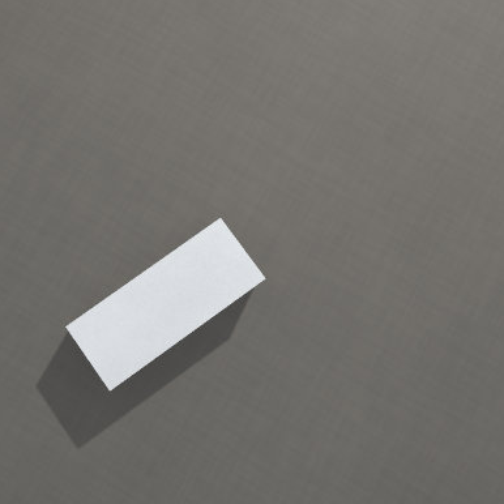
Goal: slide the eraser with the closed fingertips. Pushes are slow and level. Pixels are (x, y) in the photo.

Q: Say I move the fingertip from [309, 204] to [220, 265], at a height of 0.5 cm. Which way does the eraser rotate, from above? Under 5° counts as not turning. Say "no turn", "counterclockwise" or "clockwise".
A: no turn
